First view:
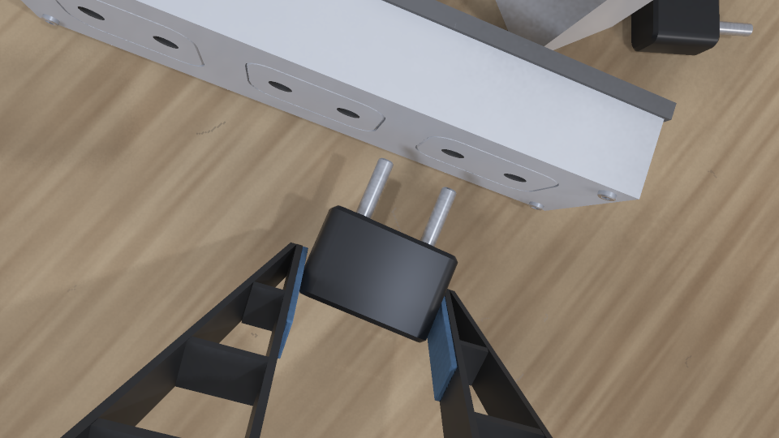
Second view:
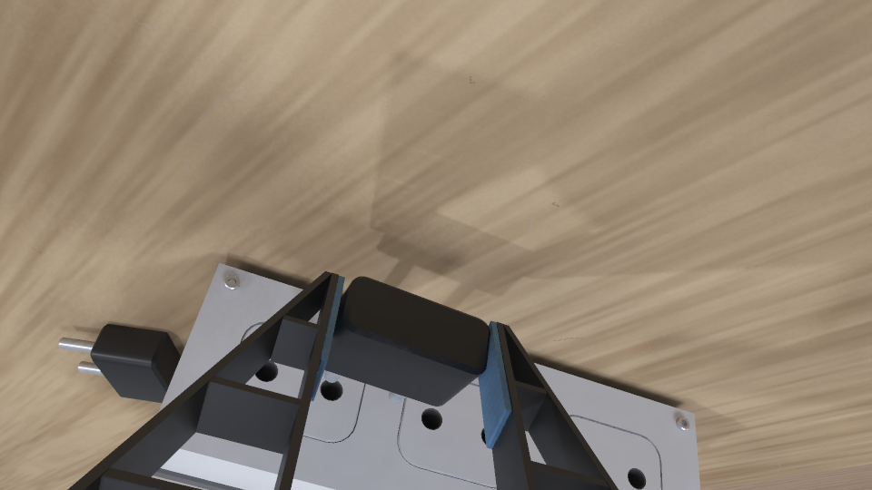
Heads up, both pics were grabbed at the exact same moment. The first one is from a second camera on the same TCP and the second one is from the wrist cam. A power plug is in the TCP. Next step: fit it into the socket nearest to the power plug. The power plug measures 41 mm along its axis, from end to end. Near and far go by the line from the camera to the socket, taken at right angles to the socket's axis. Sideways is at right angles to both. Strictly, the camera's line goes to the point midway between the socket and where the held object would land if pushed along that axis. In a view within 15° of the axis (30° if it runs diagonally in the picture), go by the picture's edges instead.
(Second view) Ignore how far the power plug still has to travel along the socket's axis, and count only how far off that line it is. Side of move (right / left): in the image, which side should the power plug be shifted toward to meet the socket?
Left

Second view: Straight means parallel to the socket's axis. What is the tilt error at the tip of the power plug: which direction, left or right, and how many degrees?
Left, 4°
